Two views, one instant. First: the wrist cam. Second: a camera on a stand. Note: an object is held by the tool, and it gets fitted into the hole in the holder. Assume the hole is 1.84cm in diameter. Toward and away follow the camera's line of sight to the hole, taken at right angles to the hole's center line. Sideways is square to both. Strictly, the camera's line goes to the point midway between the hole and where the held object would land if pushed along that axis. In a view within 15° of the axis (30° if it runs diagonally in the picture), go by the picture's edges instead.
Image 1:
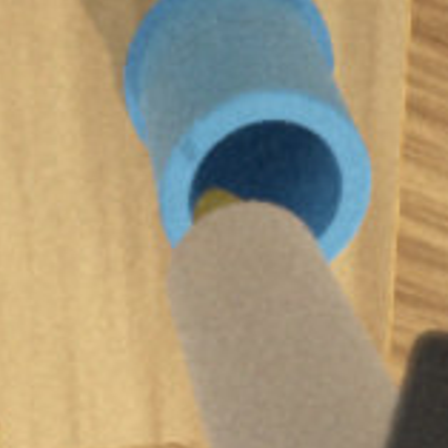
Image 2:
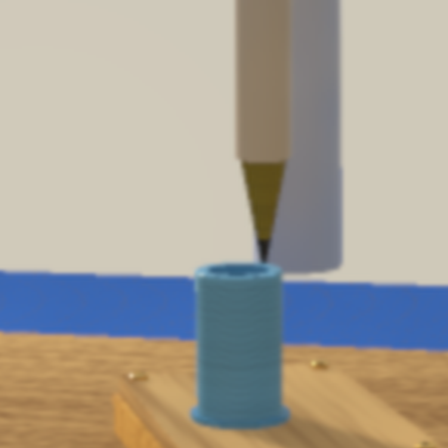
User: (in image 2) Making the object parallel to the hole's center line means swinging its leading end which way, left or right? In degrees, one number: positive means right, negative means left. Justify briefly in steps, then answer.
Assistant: Leading end at (263, 263)
50 mm back along its center line: (263, 95)
If it were straight, that would be at (262, 93)
The difference has a component of 0.8 px right
At about 3.52 px/mm, that's 0.8 / 3.52 = 0.2 mm
Its back end leans asin(0.2 / 50) = 0° that way
Final answer: 0
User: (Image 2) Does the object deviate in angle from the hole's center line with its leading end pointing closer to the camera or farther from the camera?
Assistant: Farther
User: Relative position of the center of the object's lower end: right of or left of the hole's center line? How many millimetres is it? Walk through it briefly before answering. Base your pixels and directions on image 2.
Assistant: Leading end at (263, 263), hole at (238, 269)
Gap along the axis ≈ 1.9 mm
Pushed straight in, it lands at (263, 269)
Its miss has a component of 25.3 px right
Scale that way ≈ 3.45 px/mm
Offset = 25.3 / 3.45 = 7.3 mm
Final answer: Right, 7.3 mm
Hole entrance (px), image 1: (265, 195)
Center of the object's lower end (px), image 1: (207, 190)
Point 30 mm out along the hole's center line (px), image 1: (299, 305)
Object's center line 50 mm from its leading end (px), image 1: (269, 341)
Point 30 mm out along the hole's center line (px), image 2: (237, 168)
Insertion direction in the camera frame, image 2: [0.03, 0.99, 0.16]
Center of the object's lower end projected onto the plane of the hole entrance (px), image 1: (206, 184)
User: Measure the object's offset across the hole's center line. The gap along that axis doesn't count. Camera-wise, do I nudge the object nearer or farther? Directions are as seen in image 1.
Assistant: farther
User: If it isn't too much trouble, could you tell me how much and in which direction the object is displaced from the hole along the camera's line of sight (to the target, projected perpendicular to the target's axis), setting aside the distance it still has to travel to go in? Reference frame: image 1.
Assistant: 3.8 mm toward the camera
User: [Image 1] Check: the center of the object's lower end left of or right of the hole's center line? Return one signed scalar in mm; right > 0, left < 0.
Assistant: -6.3
